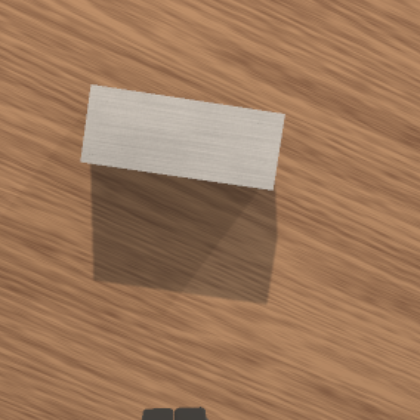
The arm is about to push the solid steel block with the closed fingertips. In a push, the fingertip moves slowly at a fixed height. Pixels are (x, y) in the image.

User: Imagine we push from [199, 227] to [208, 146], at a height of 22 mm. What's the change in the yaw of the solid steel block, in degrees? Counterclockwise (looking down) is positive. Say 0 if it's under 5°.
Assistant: 21
